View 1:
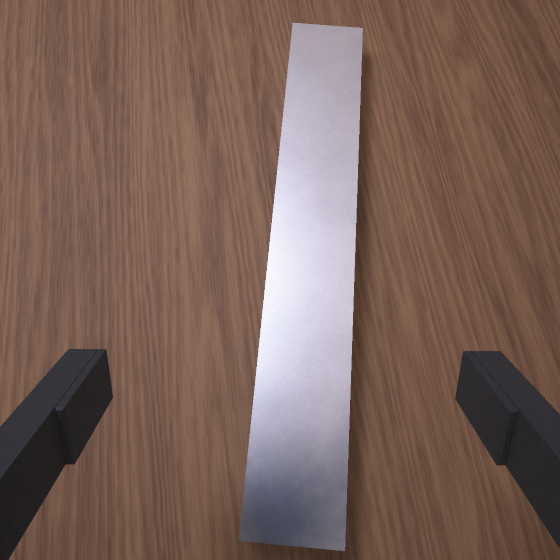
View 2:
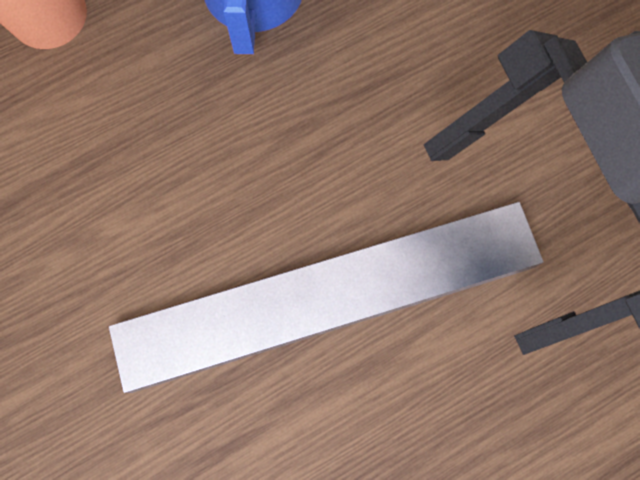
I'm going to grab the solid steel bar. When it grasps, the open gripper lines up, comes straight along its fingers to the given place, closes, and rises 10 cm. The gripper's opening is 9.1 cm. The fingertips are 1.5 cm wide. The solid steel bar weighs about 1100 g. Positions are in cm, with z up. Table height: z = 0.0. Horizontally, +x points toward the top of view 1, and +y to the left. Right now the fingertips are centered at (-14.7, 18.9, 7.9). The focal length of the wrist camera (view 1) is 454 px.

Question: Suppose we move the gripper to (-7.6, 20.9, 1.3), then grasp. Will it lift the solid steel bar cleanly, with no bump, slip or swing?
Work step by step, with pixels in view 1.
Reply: Open fingertips: (137, 236) and (338, 237)
Their height above the table: 1.3 cm
Way in: a finger hits the solid steel bar at (344, 258).
Answer: No
